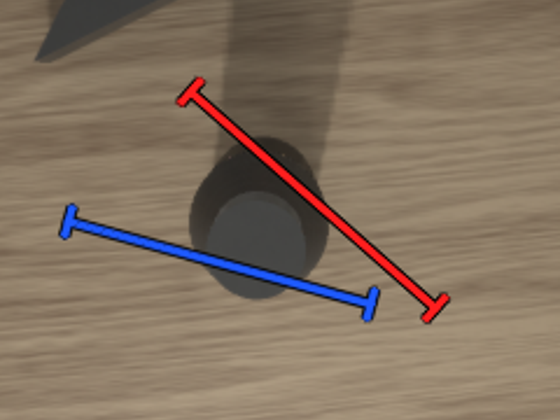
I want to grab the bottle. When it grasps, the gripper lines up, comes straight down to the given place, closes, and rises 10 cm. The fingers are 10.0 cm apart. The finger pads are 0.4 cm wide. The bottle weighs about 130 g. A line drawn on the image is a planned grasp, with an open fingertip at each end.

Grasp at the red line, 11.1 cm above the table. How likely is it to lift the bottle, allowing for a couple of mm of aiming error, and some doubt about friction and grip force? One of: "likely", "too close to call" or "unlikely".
unlikely
